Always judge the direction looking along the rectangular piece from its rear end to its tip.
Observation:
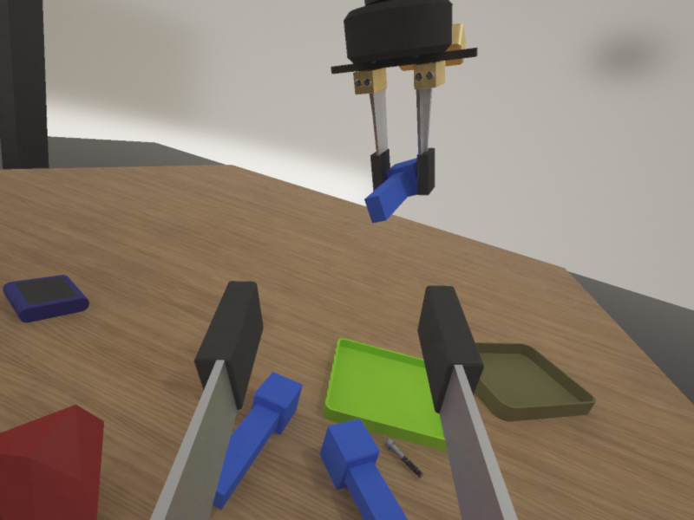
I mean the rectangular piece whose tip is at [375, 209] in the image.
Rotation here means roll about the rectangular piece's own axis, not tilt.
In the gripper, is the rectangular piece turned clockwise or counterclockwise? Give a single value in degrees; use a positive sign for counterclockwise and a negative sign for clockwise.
-15
